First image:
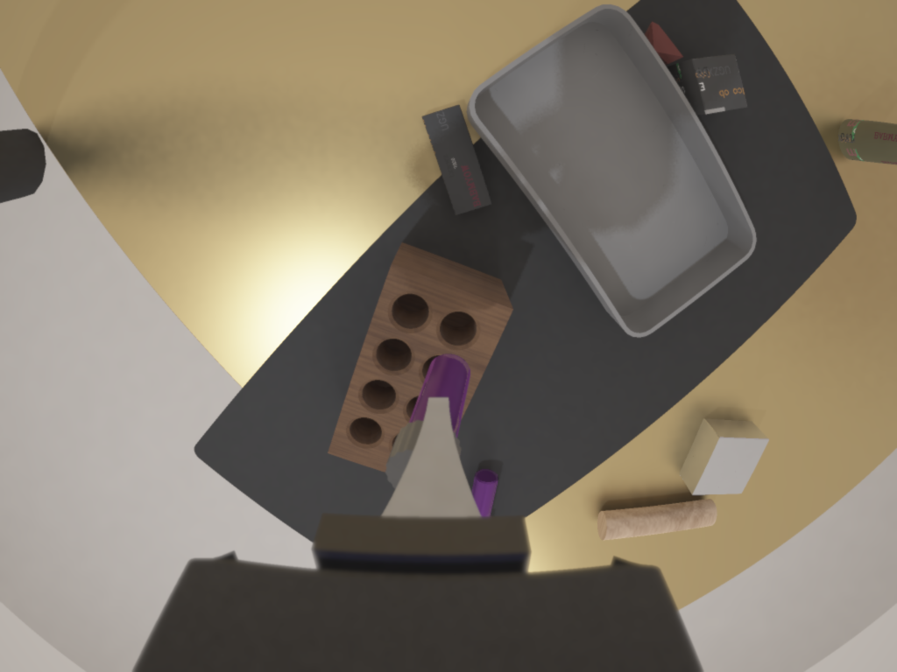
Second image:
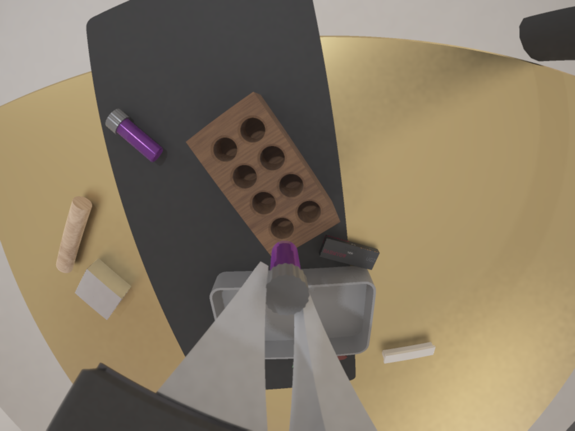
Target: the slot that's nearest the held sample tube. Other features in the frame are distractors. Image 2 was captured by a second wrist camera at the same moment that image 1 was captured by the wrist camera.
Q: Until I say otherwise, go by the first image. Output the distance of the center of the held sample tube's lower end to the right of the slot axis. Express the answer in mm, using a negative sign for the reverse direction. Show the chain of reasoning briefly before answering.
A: Tip at (450, 370), slot at (458, 330)
Gap along the axis ≈ 43.3 mm
Pushed straight in, it lands at (449, 329)
Its miss has a component of 8.8 px left
Scale that way ≈ 2.13 px/mm
Offset = 8.8 / 2.13 = 4.1 mm
=> -4.1
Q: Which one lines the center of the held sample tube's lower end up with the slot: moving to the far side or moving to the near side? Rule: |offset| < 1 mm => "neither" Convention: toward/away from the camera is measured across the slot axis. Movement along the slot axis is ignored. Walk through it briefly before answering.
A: The first image: tip at (450, 370), slot at (458, 330)
The second image: tip at (284, 252), slot at (282, 229)
Let g be the gap along the axis, d the offset away from the first image's camera, and s the offset to the right in the first image
s ≈ -4.1 mm
In the first image it looks 15.4 mm out along the axis: 0.37 g + 0.93 d + 0.02 s = 15.4
In the second image it looks 14.1 mm out along the axis: 0.4 g - 0.44 d + 0.8 s = 14.1
Solving: g = 43.0 mm, d = -0.4 mm
=> neither
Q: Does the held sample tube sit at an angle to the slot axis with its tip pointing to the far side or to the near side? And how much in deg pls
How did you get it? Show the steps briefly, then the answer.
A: Tip at (450, 370)
10 mm back along its center line: (446, 384)
If it were straight, that would be at (450, 383)
The difference has a component of 1.5 px to the far side
At about 2.4 px/mm, that's 1.5 / 2.4 = 0.6 mm
Its back end leans asin(0.6 / 10) = 3° that way, so its tip points to the near side
=> near side, 3°
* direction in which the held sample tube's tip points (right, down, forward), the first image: [0.16, -0.43, 0.89]
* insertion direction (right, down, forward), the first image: [0.00, -0.37, 0.93]
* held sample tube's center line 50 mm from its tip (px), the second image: (286, 286)
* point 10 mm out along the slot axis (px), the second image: (281, 234)
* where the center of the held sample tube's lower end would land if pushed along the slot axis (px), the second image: (285, 225)
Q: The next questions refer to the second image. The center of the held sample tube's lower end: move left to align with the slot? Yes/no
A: yes
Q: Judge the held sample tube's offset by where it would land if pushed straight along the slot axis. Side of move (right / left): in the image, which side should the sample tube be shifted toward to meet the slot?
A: Left
